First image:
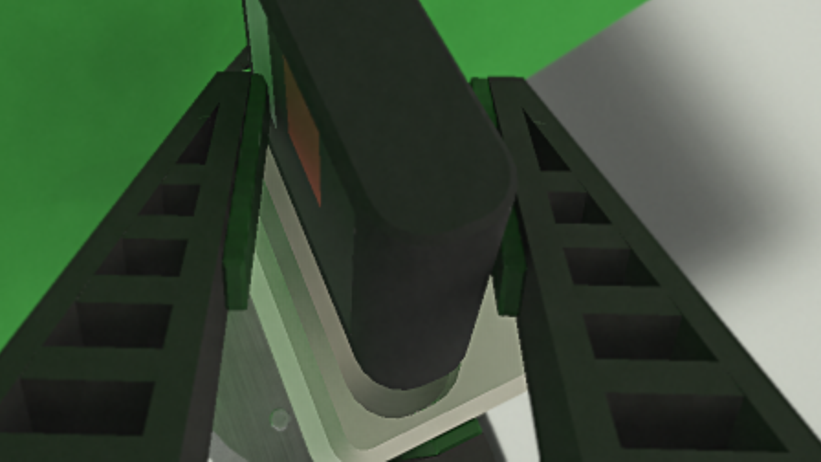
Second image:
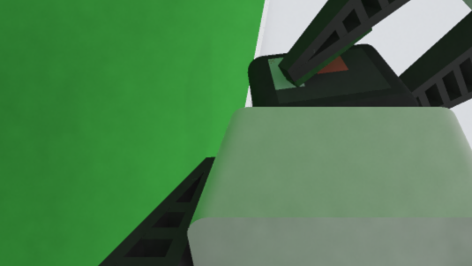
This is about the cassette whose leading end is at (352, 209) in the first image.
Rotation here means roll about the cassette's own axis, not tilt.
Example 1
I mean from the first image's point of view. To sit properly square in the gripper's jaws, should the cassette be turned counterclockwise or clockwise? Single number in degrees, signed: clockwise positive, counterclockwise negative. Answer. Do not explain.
23
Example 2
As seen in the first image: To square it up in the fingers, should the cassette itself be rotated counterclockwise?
No
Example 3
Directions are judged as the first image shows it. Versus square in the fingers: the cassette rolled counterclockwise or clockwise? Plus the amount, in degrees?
23° counterclockwise
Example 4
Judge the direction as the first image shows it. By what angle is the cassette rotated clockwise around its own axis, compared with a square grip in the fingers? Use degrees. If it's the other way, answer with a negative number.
-23
